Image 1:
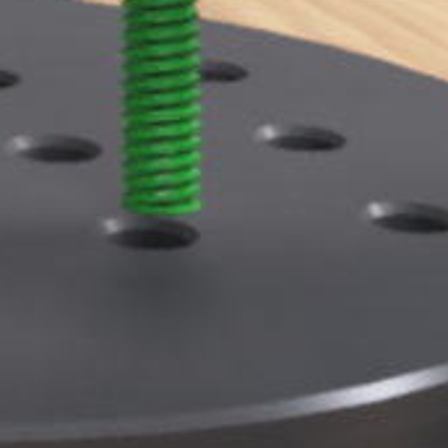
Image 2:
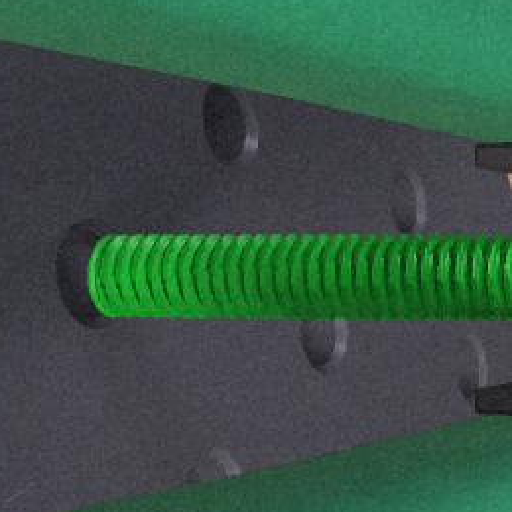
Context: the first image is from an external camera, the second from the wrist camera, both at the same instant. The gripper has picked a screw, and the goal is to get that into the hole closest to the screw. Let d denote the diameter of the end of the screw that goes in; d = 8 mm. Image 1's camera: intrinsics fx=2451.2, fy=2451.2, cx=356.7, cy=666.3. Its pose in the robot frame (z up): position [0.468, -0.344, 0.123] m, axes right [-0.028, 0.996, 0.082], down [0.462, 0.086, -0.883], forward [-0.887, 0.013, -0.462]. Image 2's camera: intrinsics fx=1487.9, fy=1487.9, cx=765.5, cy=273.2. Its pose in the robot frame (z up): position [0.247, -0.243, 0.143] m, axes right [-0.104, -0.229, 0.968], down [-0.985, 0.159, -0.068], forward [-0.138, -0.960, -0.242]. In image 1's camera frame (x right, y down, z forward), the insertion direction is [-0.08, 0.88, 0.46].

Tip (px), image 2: [110, 275]
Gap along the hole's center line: 3 mm
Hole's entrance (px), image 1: [146, 232]
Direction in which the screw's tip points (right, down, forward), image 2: [-0.98, 0.00, 0.18]
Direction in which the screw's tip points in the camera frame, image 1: [-0.03, 0.92, 0.39]
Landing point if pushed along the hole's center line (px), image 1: [159, 233]
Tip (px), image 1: [160, 208]
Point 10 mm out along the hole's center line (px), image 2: [186, 266]

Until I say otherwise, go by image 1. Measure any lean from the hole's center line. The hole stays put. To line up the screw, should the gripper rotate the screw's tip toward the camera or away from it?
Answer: Rotate the tip 5° away from the camera.

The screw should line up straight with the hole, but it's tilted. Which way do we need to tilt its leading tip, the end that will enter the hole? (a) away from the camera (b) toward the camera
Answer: a

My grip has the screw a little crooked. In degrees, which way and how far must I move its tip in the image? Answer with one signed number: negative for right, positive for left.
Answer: 3°
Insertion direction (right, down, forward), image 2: [-0.97, 0.07, 0.24]
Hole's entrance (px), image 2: [95, 273]
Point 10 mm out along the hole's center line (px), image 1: [151, 133]
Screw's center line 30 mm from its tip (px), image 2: [409, 277]
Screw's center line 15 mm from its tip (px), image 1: [160, 52]
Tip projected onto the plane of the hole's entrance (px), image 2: [86, 277]
